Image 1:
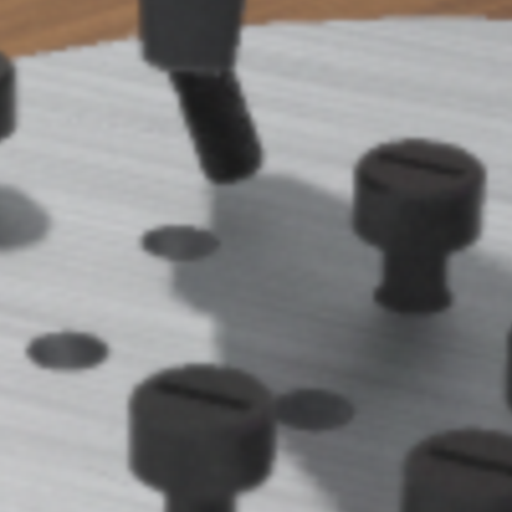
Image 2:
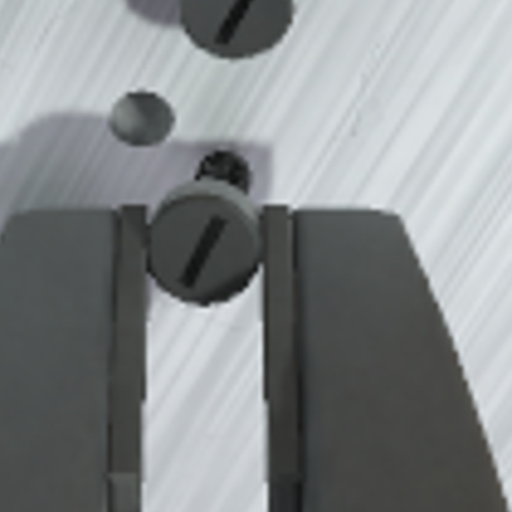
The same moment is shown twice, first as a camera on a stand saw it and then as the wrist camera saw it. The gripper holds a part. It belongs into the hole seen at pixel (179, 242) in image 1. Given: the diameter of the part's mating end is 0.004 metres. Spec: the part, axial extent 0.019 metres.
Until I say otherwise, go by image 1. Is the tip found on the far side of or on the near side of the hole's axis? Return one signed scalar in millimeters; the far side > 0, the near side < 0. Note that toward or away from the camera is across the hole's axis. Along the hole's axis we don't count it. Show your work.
Image 1: tip at (234, 167), hole at (179, 242)
Image 2: tip at (224, 175), hole at (141, 119)
Let g be the gap along the axis, d the offset away from image 1's camera, and s the offset to the right in image 1
s ≈ 3.2 mm
In image 1 it looks 4.6 mm out along the axis: 0.89 g + 0.45 d = 4.6
In image 2 it looks 6.0 mm across the axis (right is positive): 1.0 d = 6.0
Solving: g = 2.1 mm, d = 6.0 mm
Answer: 6.0

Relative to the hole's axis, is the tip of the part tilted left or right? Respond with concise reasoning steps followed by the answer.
Tip at (234, 167)
10 mm back along its center line: (186, 27)
If it were straight, that would be at (239, 13)
The difference has a component of 52.6 px left
At about 16.97 px/mm, that's 52.6 / 16.97 = 3.1 mm
Its back end leans asin(3.1 / 10) = 18° that way, so its tip points right
Answer: Right

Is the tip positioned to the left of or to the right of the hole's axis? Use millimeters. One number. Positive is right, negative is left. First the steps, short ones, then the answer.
Tip at (234, 167), hole at (179, 242)
Gap along the axis ≈ 2.1 mm
Pushed straight in, it lands at (234, 199)
Its miss has a component of 53.7 px right
Scale that way ≈ 16.64 px/mm
Offset = 53.7 / 16.64 = 3.2 mm
Answer: 3.2

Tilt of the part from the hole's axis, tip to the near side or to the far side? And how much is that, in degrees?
Far side, 6 degrees
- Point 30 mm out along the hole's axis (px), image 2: (135, 380)
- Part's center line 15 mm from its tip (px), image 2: (207, 234)
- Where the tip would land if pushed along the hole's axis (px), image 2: (223, 159)
